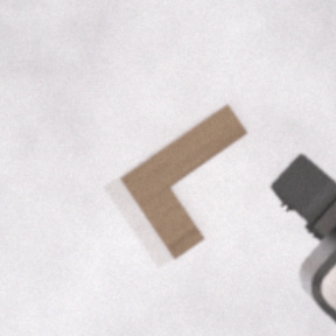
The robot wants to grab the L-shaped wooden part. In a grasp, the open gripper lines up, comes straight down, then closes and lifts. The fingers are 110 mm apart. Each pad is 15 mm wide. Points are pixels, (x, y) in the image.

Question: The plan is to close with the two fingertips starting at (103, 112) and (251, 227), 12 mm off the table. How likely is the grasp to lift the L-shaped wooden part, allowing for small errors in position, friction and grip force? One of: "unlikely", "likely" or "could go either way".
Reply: unlikely
